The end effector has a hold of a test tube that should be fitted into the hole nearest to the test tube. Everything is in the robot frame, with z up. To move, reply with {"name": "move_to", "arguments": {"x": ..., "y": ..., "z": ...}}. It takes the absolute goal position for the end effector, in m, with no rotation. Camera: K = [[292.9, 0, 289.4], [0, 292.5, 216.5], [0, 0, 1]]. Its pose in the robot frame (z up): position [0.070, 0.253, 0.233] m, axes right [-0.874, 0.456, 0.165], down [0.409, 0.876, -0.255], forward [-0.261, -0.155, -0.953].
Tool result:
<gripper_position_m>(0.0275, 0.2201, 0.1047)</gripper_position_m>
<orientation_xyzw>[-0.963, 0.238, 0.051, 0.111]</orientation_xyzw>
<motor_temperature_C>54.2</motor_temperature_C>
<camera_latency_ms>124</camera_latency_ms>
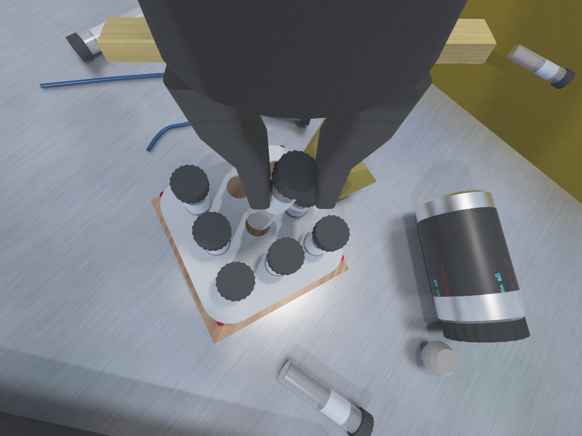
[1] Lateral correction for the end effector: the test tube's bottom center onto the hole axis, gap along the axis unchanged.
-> {"name": "move_to", "arguments": {"x": 0.0279, "y": 0.2211, "z": 0.1047}}
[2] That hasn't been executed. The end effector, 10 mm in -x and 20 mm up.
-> {"name": "move_to", "arguments": {"x": 0.0175, "y": 0.2201, "z": 0.1247}}
